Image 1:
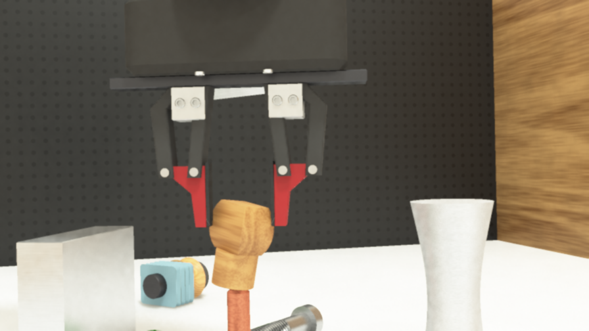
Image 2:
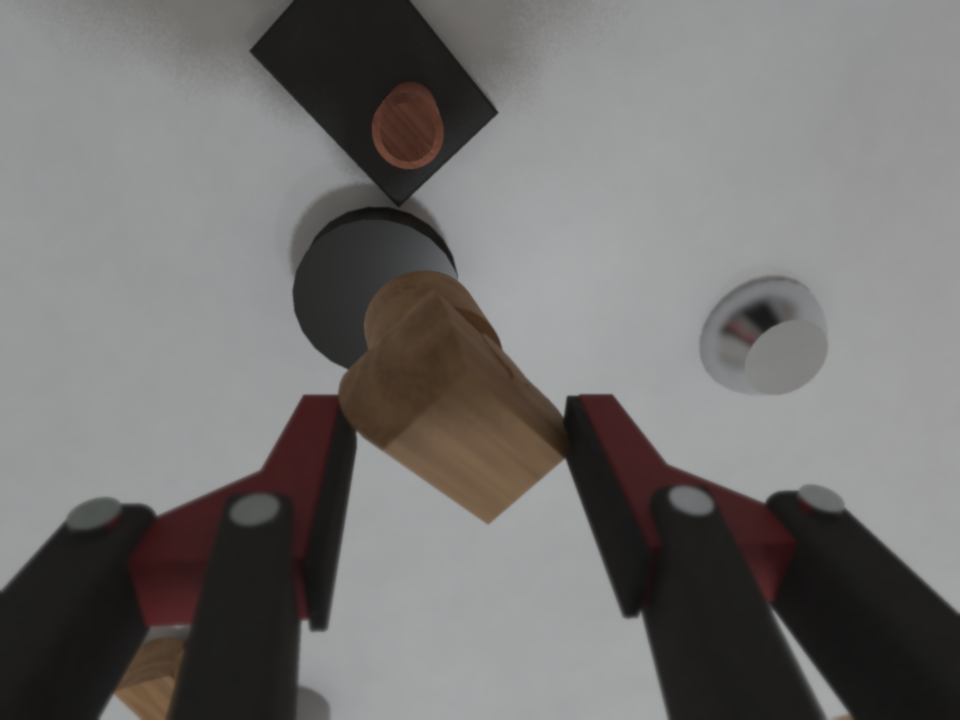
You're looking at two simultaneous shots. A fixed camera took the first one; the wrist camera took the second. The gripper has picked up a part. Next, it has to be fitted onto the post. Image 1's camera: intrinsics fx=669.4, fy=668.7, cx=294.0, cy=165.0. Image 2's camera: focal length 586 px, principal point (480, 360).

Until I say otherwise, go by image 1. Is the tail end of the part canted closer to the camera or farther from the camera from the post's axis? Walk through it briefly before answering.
If it were straight, the part would be seen about 80° from end-on
It's seen about 78° from end-on
Its tail end leans 80 - 78 = 2° closer to the camera, so its leading end points farther from the camera
So: closer

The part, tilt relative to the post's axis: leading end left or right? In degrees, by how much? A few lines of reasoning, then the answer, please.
Leading end at (232, 284)
30 mm back along its center line: (241, 228)
If it were straight, that would be at (231, 227)
The difference has a component of 9.9 px right
At about 1.93 px/mm, that's 9.9 / 1.93 = 5.1 mm
Its tail end leans asin(5.1 / 30) = 10° that way, so its leading end points left
So: left, 10°

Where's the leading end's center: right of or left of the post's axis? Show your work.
Leading end at (232, 284), post at (238, 289)
Gap along the axis ≈ 8.7 mm
Pushed straight on, it lands at (232, 301)
Its miss has a component of 5.5 px left
Scale that way ≈ 1.84 px/mm
Offset = 5.5 / 1.84 = 3.0 mm
So: left

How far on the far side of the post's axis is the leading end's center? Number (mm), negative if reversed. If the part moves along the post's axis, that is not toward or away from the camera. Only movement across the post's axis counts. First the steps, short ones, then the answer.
Leading end at (232, 284), post at (238, 289)
Gap along the axis ≈ 8.7 mm
Pushed straight on, it lands at (232, 301)
Its miss has a component of 12.2 px closer to the camera
Scale that way ≈ 0.36 px/mm
Offset = 12.2 / 0.36 = 33.9 mm
So: -33.9
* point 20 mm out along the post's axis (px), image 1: (237, 254)
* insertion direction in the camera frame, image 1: [0.02, 1.00, 0.00]
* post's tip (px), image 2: (407, 133)
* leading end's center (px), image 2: (421, 324)
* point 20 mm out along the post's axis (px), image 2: (405, 148)
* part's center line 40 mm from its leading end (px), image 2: (473, 442)
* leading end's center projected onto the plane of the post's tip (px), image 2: (421, 307)

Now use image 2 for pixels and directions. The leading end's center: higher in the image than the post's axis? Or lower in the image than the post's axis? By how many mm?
lower, 34.2 mm
